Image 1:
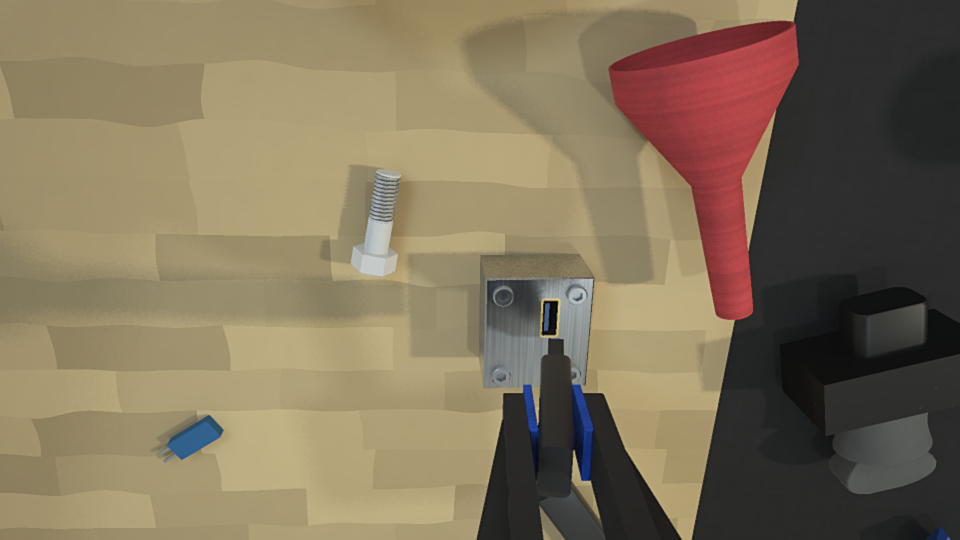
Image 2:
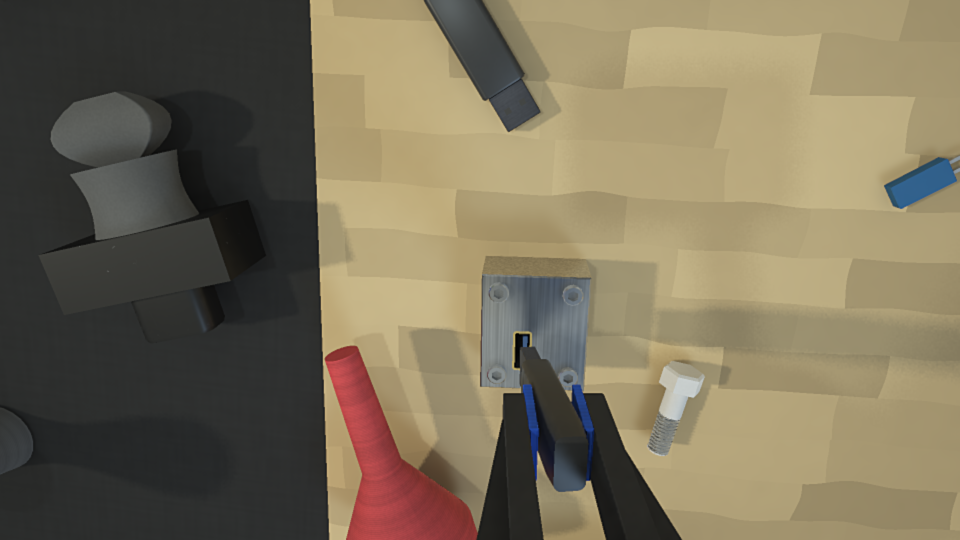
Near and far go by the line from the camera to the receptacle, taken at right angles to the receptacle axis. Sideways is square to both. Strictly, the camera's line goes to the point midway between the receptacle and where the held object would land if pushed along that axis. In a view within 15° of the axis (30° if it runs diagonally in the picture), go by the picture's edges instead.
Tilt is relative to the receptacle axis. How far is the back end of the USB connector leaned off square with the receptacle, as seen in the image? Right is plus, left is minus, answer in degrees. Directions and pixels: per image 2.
10°
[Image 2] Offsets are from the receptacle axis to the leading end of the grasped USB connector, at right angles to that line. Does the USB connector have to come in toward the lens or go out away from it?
out
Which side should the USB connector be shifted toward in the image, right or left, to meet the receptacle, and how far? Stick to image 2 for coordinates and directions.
Left, 2 mm
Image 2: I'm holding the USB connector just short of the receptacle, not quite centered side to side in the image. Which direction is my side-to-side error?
Rightward.
